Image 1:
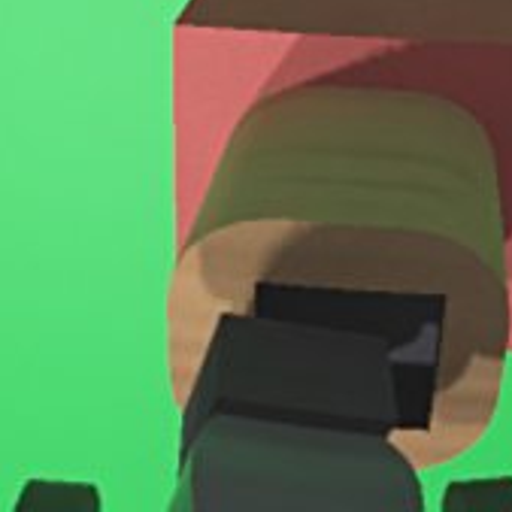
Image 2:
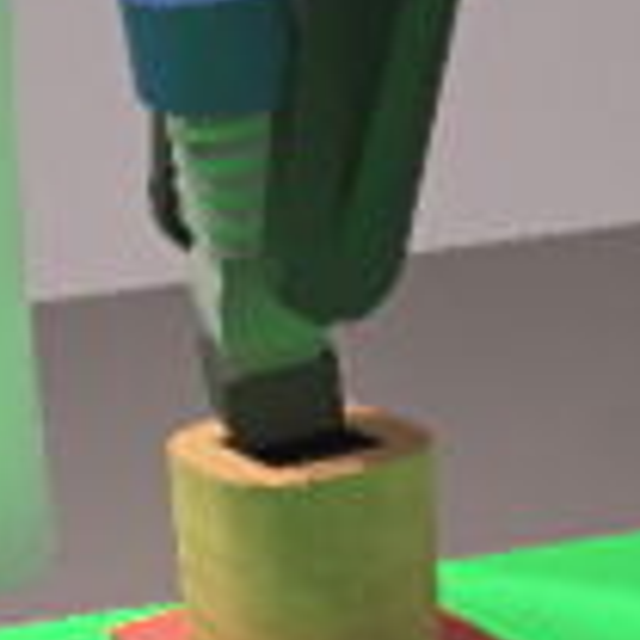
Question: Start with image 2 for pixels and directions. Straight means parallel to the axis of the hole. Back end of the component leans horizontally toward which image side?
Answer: Left
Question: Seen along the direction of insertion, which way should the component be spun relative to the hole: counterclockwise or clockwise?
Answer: It should be spun counterclockwise.
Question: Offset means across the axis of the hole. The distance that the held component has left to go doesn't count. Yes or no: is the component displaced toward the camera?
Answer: No
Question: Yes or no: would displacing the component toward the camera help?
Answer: Yes
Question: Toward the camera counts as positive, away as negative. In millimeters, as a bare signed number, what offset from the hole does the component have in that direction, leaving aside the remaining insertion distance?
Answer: -4.3
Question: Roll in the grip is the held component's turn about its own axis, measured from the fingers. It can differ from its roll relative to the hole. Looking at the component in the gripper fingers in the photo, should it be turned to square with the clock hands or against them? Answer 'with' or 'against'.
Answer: against
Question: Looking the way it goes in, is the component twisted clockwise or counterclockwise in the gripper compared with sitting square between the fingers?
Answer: It's twisted clockwise in the gripper.
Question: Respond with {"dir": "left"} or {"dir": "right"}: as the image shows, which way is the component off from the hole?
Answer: {"dir": "left"}
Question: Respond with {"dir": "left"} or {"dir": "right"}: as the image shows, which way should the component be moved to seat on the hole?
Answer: {"dir": "right"}
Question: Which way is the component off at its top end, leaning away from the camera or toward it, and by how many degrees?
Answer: Toward the camera, 12°
